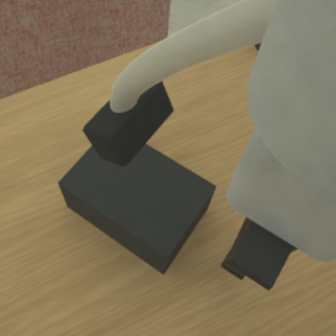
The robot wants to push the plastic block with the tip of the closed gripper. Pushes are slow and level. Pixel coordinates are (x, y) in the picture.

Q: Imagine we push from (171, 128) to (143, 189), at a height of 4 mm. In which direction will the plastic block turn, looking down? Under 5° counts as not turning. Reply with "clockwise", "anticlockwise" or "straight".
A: straight
